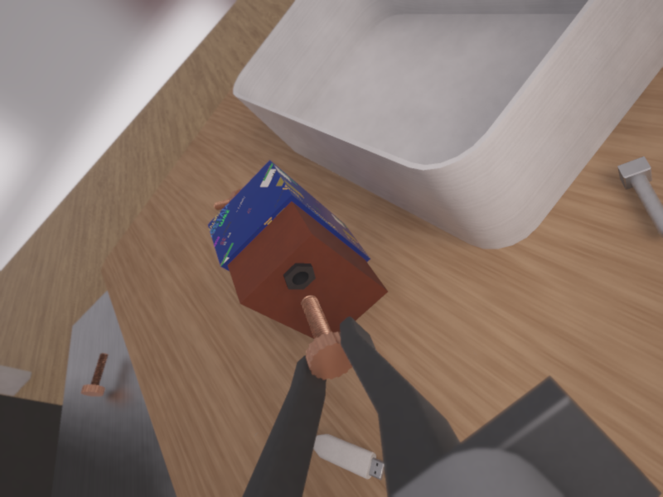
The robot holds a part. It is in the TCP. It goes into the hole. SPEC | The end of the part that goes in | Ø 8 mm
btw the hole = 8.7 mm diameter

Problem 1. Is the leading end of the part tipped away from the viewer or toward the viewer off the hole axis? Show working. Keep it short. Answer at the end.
If it were straight, the part would be seen about 49° from end-on
It's seen about 40° from end-on
Its tail end leans 49 - 40 = 9° toward the viewer, so its leading end points away from the viewer
Answer: away
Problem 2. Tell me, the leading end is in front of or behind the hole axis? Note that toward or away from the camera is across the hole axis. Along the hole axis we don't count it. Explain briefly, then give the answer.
Leading end at [309, 301], hole at [300, 278]
Gap along the axis ≈ 18.2 mm
Pushed straight in, it lands at [296, 276]
Its miss has a component of 3.0 px toward the viewer
Scale that way ≈ 1.41 px/mm
Offset = 3.0 / 1.41 = 2.1 mm
Answer: in front
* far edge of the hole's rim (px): [303, 283]
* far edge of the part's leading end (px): [312, 307]
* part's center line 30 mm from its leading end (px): [327, 346]
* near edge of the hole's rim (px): [297, 272]
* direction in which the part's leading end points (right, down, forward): [-0.29, -0.49, 0.82]
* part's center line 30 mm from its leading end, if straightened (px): [334, 351]
